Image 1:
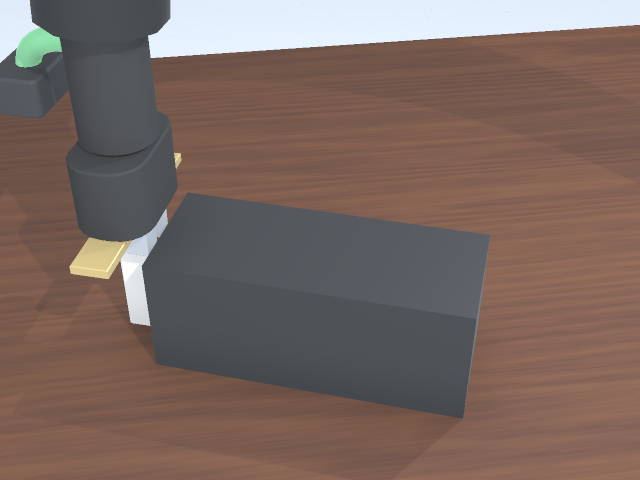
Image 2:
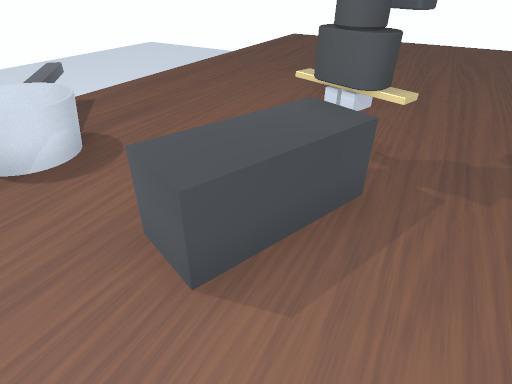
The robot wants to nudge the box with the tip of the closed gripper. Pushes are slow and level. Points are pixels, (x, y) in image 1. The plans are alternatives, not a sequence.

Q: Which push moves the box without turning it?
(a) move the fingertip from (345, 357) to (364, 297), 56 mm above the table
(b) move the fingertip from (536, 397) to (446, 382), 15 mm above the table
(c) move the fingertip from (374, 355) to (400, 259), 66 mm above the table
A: (b)
